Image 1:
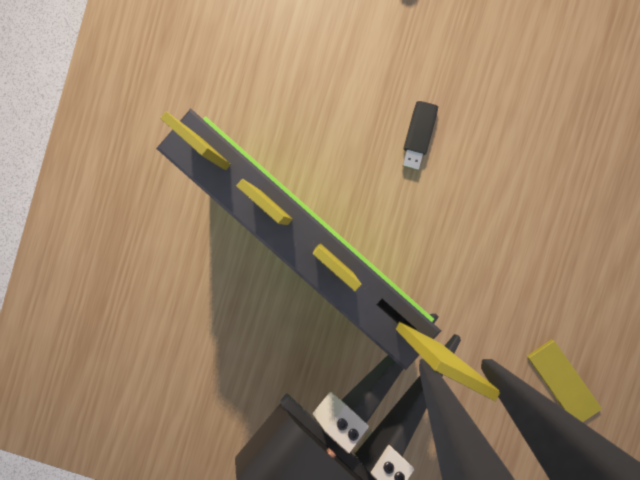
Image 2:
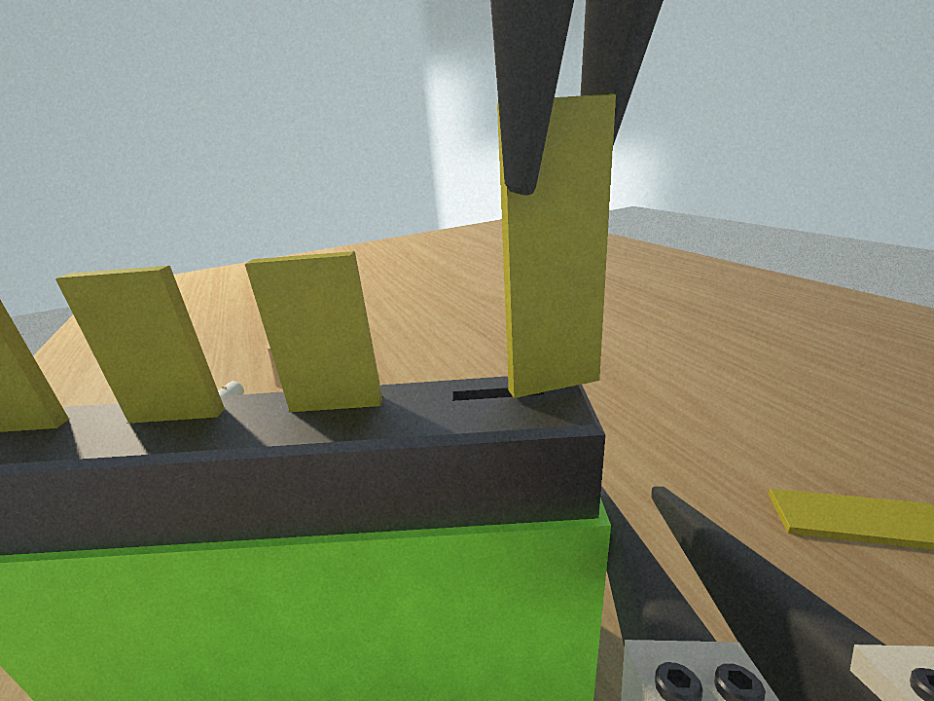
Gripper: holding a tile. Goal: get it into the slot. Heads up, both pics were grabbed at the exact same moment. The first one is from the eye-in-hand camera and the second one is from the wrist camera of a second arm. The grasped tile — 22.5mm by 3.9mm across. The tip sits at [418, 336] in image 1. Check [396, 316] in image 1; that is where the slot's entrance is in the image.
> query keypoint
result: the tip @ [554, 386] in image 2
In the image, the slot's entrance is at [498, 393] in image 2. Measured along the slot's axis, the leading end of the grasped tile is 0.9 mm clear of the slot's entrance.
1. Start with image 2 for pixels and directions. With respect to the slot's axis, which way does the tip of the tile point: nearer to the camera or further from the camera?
Nearer

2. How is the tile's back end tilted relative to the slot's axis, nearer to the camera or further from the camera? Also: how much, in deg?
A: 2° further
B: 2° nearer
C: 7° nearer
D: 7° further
A

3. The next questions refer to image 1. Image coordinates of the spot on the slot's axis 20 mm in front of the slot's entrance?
[405, 326]

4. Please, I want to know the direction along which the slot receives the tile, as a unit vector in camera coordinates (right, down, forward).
[0.03, -0.02, 1.00]

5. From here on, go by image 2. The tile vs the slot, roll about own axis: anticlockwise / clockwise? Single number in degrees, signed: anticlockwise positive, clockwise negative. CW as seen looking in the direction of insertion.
14

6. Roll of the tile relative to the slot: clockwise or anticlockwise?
Anticlockwise

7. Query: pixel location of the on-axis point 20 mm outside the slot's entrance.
[495, 318]

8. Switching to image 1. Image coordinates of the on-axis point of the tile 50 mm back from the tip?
[454, 369]

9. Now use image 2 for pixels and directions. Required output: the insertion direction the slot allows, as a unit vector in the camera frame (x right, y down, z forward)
[0.07, 0.89, 0.45]

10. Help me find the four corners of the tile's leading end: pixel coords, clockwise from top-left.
[508, 391], [591, 374], [599, 381], [514, 398]

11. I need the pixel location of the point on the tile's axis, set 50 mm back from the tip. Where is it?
[556, 166]

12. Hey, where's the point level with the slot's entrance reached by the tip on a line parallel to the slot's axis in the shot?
[554, 389]

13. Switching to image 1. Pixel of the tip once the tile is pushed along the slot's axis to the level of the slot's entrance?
[417, 335]

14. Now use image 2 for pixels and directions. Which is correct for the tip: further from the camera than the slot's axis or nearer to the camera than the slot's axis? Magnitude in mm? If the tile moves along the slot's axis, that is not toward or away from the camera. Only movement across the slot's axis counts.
Further, 1.7 mm

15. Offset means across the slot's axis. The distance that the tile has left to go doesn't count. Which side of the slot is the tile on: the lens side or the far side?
the far side

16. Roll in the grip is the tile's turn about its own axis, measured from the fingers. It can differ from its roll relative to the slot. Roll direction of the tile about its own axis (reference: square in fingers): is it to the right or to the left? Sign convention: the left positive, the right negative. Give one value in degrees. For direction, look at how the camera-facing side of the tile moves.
27

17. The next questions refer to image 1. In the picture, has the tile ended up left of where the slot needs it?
No

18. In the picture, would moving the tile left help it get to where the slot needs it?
Yes
